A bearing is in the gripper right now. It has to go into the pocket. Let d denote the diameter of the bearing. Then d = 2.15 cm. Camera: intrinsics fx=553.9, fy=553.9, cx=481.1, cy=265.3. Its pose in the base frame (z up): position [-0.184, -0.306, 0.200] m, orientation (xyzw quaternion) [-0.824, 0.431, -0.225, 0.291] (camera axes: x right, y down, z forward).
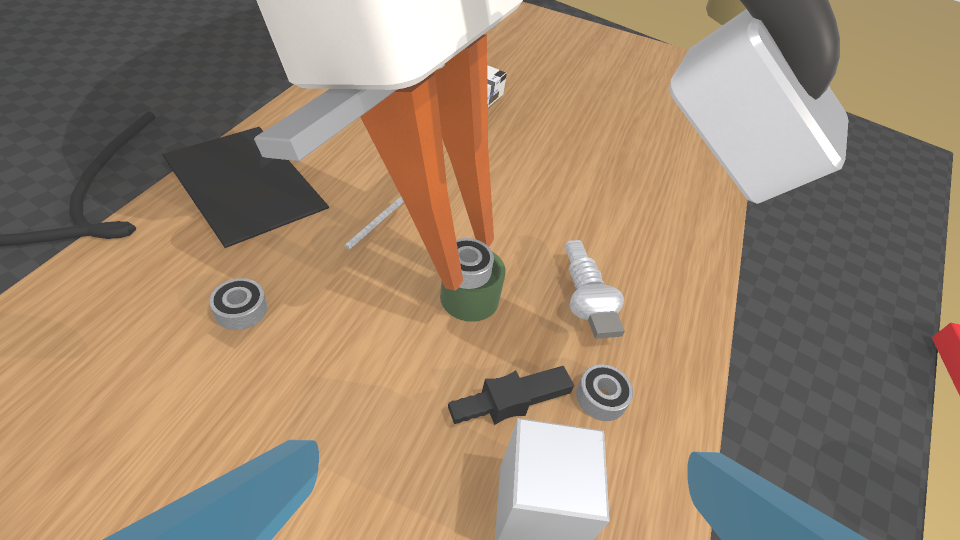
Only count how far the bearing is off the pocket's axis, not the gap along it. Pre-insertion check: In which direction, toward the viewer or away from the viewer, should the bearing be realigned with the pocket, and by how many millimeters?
Away from the viewer, 5 mm
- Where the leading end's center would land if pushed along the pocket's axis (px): x=465, y=275
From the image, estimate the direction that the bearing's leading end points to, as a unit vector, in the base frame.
[0.00, 0.00, -1.00]
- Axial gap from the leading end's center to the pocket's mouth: 4 mm
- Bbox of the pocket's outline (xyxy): [449, 250, 499, 287]
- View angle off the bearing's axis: 43°
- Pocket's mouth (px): x=474, y=268
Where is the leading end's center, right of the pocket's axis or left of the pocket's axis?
Left
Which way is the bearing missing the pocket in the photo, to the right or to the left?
It's missing it to the left.
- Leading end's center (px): x=466, y=269
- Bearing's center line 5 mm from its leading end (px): x=467, y=261
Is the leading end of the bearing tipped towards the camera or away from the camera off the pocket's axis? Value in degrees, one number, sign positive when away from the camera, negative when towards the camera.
0
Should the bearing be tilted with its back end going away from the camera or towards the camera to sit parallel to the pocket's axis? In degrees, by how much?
0°
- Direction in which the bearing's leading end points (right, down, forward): [-0.12, 0.68, 0.73]
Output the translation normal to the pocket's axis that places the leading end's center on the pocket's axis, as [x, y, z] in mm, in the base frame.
[5.8, -0.9, 0.0]
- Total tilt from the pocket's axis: 0°
